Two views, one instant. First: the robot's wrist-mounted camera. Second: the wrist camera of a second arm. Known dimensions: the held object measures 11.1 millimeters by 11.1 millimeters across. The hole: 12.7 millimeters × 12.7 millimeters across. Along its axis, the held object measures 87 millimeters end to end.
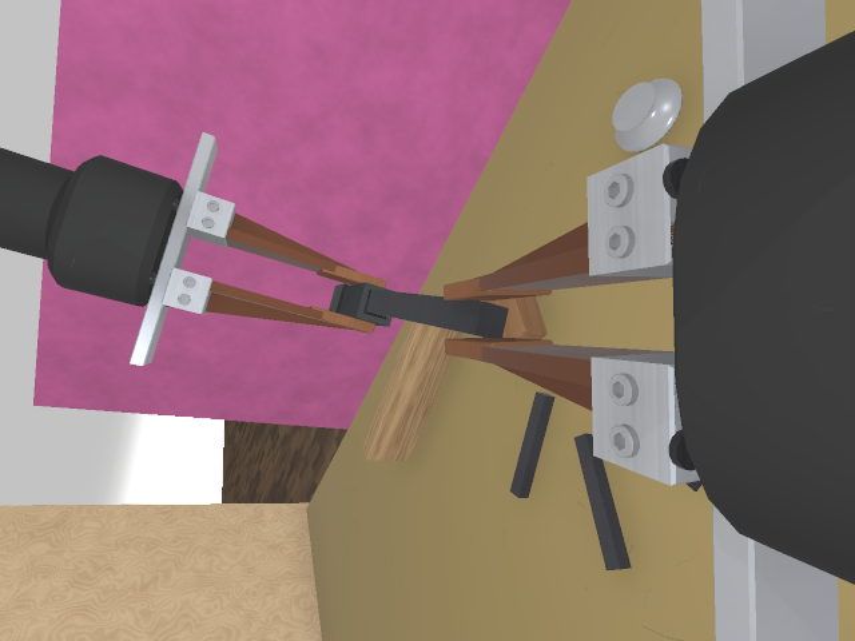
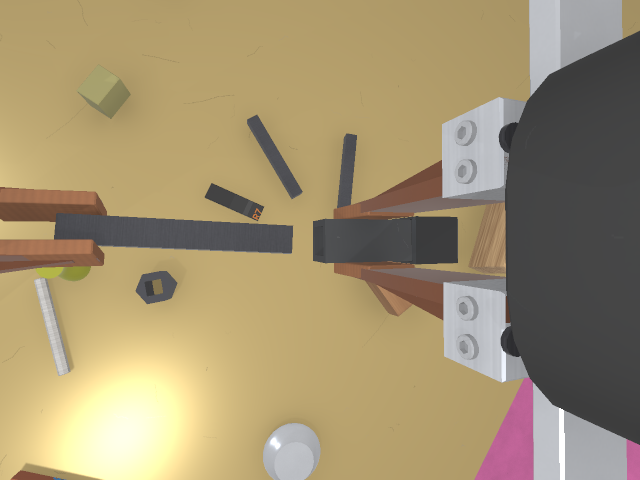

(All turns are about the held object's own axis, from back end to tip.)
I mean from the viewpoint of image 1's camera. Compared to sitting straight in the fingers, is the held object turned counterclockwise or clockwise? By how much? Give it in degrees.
clockwise, 12°
